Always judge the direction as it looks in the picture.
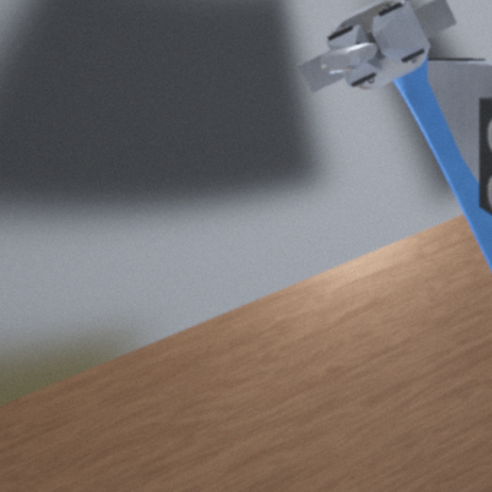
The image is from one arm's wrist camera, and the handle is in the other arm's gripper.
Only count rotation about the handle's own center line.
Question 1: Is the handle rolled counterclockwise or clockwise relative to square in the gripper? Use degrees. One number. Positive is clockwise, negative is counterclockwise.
17.1
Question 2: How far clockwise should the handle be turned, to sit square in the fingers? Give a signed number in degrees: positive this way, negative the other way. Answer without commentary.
-17.1
